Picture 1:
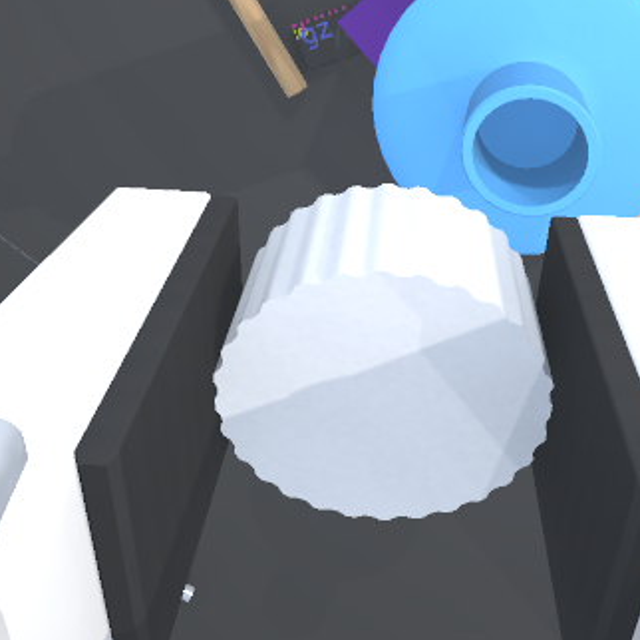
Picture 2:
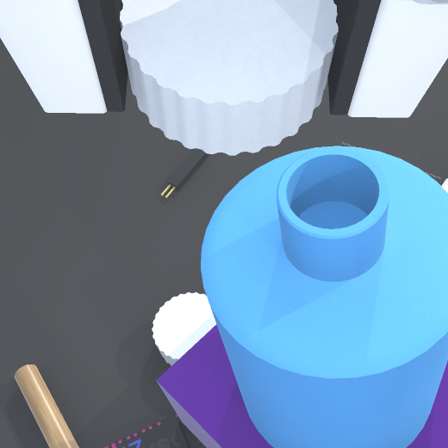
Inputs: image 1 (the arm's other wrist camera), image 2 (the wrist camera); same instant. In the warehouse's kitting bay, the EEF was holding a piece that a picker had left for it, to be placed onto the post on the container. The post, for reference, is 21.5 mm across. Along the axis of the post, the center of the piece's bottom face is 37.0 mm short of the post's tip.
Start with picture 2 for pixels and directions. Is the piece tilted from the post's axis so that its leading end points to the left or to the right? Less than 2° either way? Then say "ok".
Left
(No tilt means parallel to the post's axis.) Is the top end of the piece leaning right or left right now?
Right
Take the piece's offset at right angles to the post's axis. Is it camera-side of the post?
Yes.
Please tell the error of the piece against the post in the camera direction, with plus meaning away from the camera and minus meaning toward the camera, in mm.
-3.5 mm
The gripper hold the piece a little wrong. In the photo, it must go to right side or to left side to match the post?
Right side
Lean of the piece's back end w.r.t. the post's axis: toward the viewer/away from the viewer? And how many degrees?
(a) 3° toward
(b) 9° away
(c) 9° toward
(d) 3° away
c
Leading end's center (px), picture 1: (389, 304)
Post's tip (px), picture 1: (529, 153)
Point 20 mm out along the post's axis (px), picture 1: (534, 211)
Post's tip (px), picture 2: (332, 190)
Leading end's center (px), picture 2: (228, 70)
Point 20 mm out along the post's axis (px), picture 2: (330, 119)
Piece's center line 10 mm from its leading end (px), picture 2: (228, 23)
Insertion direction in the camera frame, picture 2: [0.14, 0.52, 0.84]
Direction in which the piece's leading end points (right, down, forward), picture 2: [-0.01, 0.39, 0.92]
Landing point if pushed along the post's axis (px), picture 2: (254, 213)
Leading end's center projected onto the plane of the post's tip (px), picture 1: (431, 166)
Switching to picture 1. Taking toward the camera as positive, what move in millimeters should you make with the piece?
4.4 mm
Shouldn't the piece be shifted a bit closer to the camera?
Yes
